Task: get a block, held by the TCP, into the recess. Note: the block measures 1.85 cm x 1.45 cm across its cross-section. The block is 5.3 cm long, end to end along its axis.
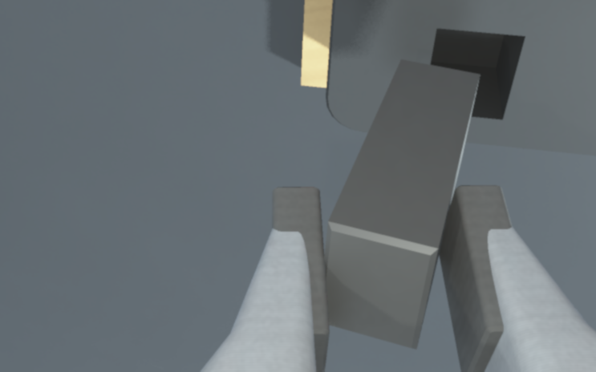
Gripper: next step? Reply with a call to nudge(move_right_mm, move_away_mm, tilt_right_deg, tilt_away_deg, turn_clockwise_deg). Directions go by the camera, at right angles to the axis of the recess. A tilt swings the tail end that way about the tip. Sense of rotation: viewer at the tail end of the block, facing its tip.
nudge(7.7, 1.8, 9, 11, 0)
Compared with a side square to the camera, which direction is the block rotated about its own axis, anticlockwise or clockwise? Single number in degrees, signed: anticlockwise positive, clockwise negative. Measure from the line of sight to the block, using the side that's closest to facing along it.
+7
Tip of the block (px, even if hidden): (432, 108)
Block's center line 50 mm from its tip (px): (376, 278)
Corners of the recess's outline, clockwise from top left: (436, 28), (525, 36), (502, 119), (421, 111)
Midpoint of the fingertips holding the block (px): (381, 218)
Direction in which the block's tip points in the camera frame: [0.31, -0.50, 0.81]
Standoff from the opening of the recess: 12.0 mm
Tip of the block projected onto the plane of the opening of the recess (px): (431, 71)
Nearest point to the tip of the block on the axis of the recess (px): (474, 113)
